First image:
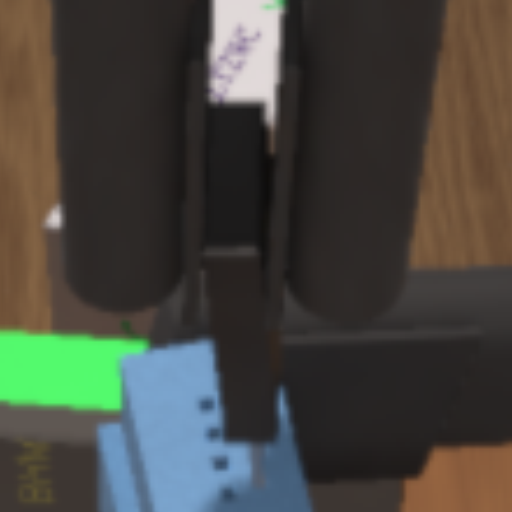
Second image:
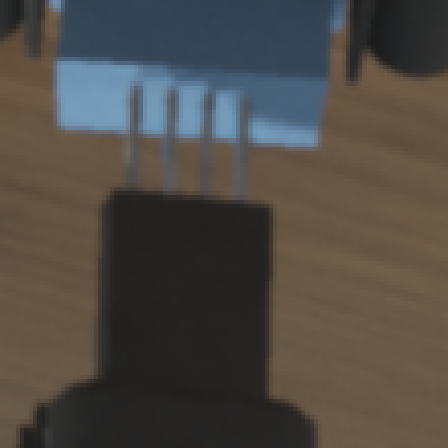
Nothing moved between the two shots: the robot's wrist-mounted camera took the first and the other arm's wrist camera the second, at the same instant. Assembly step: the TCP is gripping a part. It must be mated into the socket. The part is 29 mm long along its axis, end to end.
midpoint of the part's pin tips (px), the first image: (260, 436)
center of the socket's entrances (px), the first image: (217, 448)
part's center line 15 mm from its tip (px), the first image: (247, 312)
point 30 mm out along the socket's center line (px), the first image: (227, 151)
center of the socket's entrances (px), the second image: (189, 104)
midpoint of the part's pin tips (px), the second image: (190, 91)
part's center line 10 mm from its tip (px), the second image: (186, 235)
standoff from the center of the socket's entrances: 0.5 mm
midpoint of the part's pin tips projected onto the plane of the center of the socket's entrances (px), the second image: (190, 84)
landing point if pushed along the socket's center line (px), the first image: (260, 440)

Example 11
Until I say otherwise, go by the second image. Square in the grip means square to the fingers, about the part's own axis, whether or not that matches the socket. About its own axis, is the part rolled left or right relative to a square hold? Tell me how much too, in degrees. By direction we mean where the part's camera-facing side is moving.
0 degrees

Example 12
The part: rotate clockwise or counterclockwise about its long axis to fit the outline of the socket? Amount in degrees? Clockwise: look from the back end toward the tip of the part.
14 degrees counterclockwise

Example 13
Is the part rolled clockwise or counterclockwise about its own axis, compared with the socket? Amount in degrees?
14 degrees clockwise

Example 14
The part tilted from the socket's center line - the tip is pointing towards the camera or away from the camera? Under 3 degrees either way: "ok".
towards

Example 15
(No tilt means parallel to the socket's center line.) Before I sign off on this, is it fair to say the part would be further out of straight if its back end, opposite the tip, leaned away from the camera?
Yes

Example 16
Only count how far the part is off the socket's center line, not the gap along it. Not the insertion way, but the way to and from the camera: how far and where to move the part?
3.1 mm farther from the camera
